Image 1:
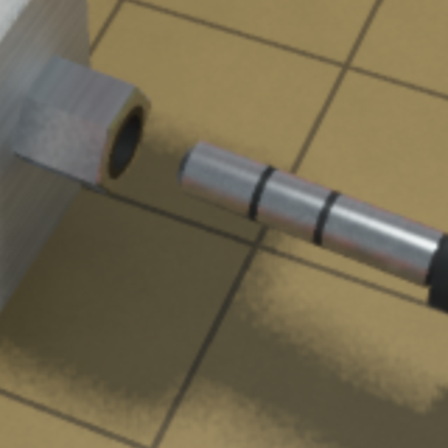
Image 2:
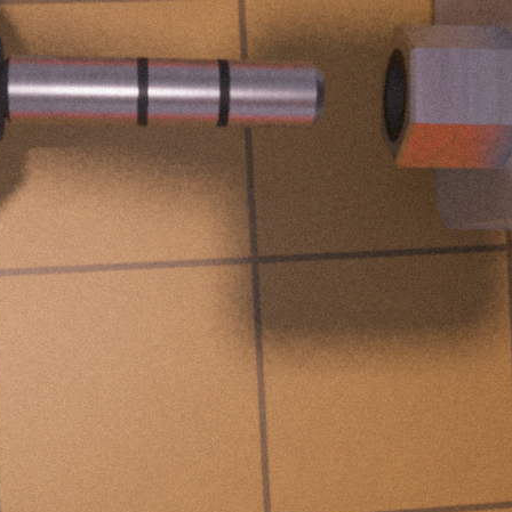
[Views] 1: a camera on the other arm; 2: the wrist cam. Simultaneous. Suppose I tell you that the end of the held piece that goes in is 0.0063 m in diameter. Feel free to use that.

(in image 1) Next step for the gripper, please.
It's lined up and straight, so slide it straight in.

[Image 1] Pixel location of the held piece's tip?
(185, 164)

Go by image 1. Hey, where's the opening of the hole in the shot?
(126, 142)

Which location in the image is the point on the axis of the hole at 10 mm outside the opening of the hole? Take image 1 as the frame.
(207, 173)

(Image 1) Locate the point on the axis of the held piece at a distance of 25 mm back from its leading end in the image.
(399, 246)

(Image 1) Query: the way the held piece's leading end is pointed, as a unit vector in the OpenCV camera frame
[-0.85, -0.31, 0.42]

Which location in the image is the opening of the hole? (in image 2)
(395, 95)

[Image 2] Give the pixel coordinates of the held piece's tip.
(320, 95)

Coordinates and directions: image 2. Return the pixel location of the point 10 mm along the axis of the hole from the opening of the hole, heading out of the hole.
(292, 93)

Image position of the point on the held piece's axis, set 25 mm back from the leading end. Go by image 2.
(55, 90)

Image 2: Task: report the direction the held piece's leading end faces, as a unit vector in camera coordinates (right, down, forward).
[0.99, 0.00, 0.12]

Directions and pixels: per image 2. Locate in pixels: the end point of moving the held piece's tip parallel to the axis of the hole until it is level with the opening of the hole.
(395, 96)

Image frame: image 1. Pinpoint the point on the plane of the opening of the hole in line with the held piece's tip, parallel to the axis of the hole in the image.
(126, 141)

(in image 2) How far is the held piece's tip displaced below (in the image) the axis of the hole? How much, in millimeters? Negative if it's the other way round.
+0.1
